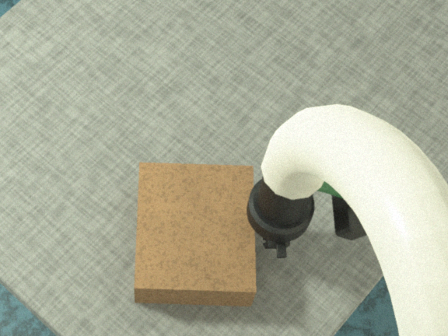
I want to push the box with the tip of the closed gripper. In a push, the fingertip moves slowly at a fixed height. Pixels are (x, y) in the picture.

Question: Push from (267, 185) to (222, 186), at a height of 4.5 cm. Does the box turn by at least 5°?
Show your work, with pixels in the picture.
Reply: In the picture, it goes mostly left.
The center of mass is at (194, 233). Projected to the push's height, it's at (195, 227).
The push's line passes above the center of mass.
Pushing left, above the center of mass, turns it counterclockwise.
Answer: Yes.
